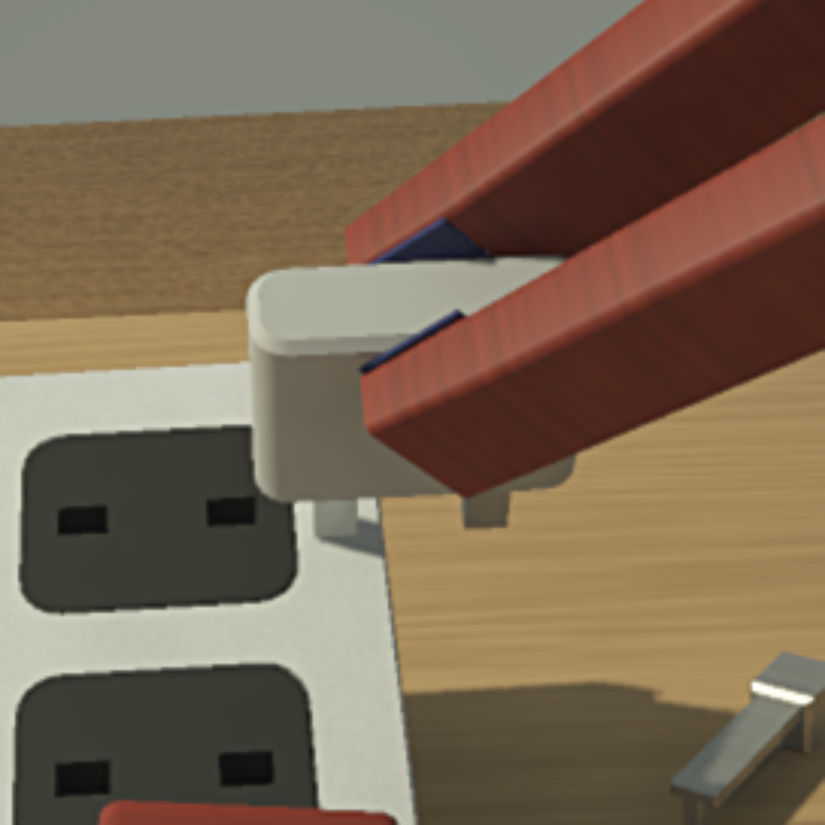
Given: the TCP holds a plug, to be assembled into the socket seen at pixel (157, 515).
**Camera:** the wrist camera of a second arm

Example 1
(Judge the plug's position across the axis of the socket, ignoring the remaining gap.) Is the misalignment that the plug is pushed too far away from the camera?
No

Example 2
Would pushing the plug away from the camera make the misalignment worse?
No

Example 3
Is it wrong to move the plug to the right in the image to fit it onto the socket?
Yes

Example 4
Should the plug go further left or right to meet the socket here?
left

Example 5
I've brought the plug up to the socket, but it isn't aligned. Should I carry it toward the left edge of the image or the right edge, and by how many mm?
The left edge, 37.1 mm
